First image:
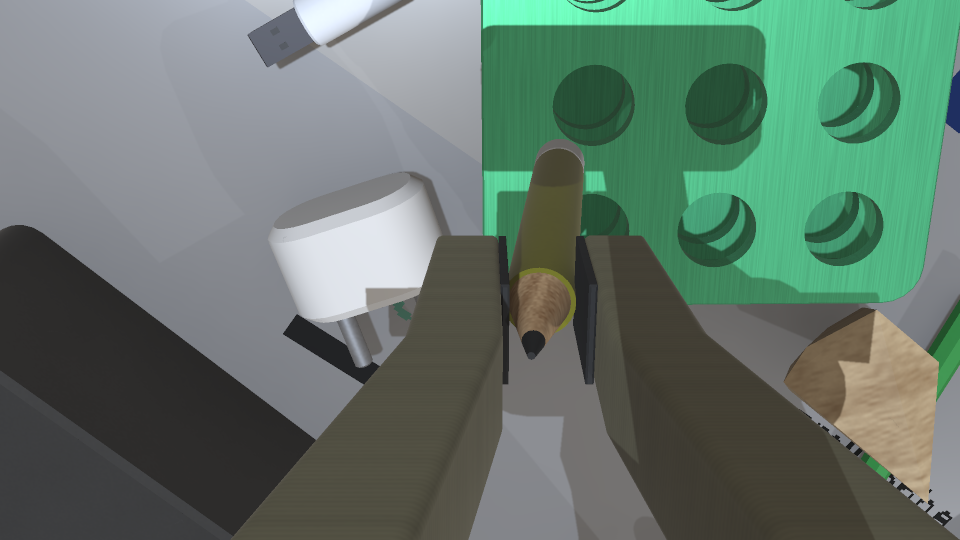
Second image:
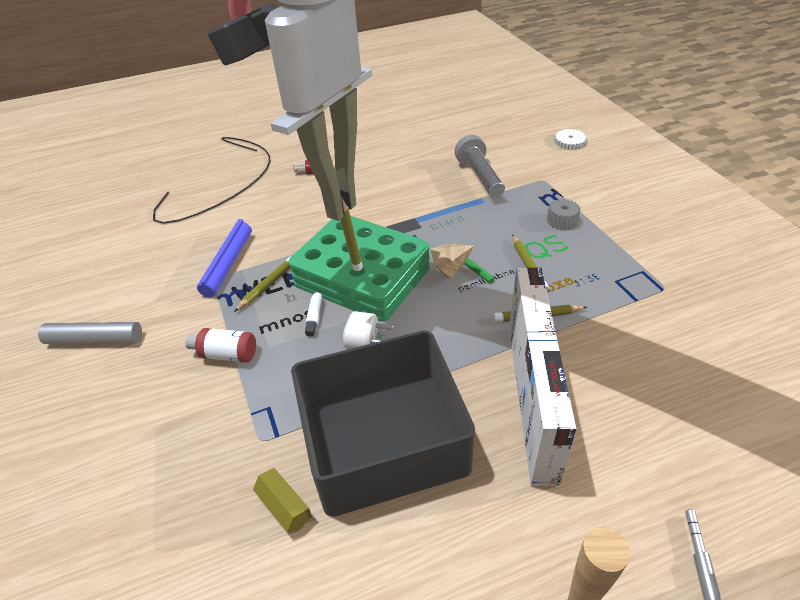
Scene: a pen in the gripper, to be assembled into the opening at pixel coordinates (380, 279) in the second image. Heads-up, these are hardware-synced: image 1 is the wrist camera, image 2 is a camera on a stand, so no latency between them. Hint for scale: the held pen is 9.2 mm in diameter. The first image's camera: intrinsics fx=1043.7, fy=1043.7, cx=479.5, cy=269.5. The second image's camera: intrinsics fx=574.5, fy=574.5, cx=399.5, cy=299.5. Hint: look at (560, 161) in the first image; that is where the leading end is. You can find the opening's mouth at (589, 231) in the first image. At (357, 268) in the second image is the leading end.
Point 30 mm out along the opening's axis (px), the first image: (606, 284)
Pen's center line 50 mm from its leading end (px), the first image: (547, 246)
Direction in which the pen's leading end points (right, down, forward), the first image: [0.11, -0.34, 0.93]
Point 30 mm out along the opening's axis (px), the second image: (377, 254)
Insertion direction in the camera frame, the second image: [0.05, 0.71, 0.70]
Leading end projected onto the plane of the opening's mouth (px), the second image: (359, 278)
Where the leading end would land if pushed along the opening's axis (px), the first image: (555, 145)
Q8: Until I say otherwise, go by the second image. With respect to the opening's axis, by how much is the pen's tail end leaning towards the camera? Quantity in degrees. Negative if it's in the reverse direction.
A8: +4
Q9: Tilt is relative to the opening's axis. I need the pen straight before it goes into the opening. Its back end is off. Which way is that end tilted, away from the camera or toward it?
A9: Toward the camera.
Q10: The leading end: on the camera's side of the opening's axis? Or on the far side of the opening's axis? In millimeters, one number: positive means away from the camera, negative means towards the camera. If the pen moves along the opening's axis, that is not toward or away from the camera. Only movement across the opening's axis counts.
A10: +5.4
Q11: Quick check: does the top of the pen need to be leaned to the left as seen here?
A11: No.
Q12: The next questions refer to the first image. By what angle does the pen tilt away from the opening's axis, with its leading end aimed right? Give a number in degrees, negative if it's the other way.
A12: +6
